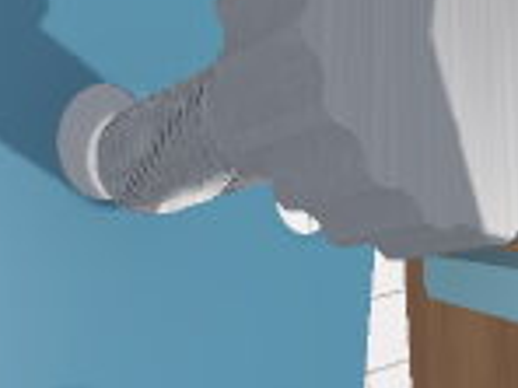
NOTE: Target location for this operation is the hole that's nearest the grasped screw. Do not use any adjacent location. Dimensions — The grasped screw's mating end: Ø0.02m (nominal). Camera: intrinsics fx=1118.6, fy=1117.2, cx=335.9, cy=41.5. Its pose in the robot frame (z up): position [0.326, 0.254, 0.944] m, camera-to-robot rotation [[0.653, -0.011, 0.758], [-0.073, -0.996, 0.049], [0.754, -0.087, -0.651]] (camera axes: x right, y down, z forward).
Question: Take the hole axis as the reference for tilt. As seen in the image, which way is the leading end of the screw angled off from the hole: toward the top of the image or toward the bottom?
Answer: bottom
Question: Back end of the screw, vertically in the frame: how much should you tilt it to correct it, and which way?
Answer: 9°, down
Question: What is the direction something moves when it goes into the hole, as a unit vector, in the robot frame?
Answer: [0.00, 0.00, -1.00]
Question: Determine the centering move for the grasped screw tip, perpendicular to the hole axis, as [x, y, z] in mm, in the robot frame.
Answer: [-3.3, 3.8, 0.0]
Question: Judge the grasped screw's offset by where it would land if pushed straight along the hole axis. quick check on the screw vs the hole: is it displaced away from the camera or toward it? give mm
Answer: away from the camera, 3.5 mm
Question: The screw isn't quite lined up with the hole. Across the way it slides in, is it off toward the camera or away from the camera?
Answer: away
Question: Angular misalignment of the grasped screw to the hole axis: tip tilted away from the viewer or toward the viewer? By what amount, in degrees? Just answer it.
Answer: away, 16°
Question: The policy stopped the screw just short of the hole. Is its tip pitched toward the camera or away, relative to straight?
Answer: Its tip is pitched away from the camera.
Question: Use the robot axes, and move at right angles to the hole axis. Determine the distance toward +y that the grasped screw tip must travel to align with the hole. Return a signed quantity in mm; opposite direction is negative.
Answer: +3.8
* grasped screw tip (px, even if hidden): (146, 160)
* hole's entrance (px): (109, 141)
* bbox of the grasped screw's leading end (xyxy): [97, 110, 192, 211]
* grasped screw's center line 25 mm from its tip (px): (209, 134)
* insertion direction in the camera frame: [-0.75, 0.09, 0.65]
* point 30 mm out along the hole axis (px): (225, 135)
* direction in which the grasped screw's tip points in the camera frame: [-0.54, 0.25, 0.81]
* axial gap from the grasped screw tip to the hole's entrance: 5.7 mm
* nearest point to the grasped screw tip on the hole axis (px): (130, 140)
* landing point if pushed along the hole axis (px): (125, 160)
